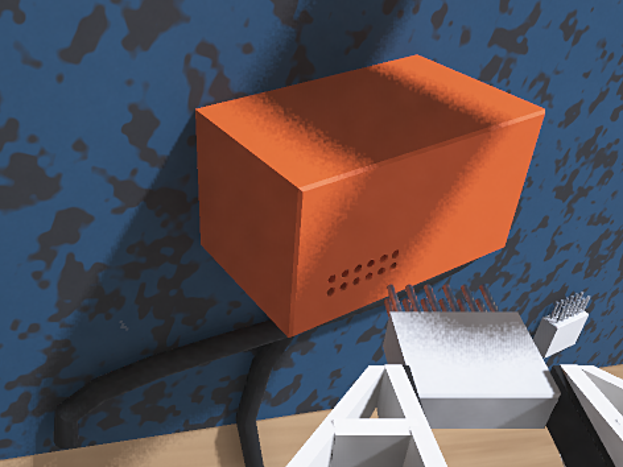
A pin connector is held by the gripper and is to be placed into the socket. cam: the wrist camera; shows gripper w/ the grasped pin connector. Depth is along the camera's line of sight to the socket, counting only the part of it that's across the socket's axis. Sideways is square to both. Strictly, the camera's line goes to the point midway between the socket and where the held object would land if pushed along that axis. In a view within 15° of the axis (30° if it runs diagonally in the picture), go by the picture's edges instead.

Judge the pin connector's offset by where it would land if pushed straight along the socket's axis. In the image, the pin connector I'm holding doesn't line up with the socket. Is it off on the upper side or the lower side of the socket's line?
upper
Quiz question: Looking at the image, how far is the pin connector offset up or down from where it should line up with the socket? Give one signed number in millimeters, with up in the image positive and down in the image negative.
+4.0 mm
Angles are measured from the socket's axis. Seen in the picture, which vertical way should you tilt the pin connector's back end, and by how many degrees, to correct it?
Up, 21.2°
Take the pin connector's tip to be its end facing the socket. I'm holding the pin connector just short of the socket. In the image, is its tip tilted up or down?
Up
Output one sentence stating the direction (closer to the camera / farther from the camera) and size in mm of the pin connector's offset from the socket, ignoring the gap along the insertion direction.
The pin connector is 4.3 mm closer to the camera.
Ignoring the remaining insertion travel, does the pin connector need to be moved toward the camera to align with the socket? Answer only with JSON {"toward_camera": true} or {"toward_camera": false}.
{"toward_camera": false}
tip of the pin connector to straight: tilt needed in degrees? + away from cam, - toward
-20.9°
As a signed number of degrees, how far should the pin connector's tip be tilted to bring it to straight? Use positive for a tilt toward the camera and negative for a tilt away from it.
+20.9°
